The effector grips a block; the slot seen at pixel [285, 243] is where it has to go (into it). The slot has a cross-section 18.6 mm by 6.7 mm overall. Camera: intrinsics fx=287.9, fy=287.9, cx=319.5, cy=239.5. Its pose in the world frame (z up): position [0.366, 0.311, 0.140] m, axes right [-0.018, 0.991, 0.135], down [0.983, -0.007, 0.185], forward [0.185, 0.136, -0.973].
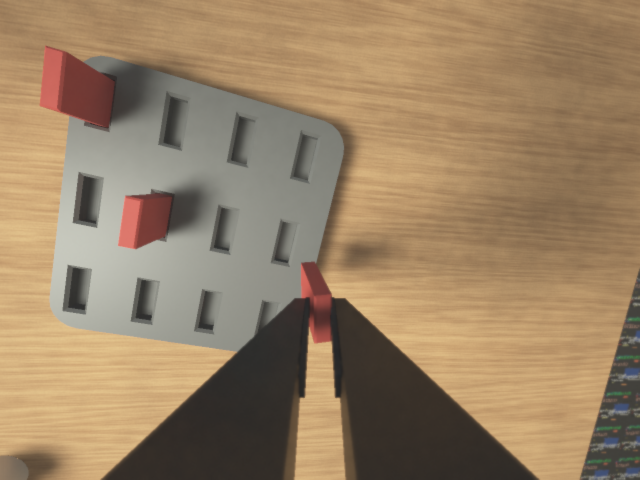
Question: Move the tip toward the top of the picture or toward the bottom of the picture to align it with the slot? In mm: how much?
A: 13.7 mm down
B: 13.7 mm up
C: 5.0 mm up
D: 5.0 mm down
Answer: B
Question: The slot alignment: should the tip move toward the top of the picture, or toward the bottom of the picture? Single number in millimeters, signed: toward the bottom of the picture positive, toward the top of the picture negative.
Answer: -13.7
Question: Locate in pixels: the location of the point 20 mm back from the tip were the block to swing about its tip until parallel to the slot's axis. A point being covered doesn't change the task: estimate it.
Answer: (313, 299)
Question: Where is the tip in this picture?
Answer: (307, 280)
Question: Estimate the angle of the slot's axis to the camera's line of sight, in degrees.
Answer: 11°
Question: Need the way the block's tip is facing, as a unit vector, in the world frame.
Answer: [-0.11, -0.07, -0.99]
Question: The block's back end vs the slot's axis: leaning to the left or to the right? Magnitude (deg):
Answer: right, 4°
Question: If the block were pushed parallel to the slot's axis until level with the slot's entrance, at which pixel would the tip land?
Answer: (305, 271)
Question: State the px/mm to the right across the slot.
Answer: 2.2
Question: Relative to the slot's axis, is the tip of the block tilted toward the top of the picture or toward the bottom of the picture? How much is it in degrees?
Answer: up, 6°
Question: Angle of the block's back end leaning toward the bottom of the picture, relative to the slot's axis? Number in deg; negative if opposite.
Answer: 6
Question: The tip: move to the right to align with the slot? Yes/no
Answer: no
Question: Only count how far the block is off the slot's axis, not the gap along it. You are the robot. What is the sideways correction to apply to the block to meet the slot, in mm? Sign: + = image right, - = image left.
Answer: -8.7 mm
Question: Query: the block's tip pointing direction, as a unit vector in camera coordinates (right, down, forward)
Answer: [-0.20, -0.29, 0.94]
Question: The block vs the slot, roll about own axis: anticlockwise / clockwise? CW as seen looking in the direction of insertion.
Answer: anticlockwise
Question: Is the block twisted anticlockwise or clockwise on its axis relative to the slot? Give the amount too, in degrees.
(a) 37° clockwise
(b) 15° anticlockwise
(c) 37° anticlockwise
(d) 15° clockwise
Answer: b
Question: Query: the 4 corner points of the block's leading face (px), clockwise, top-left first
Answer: (302, 263), (312, 262), (313, 297), (302, 298)
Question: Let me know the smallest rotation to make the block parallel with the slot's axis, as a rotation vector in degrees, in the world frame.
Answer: [4, -6, 0]
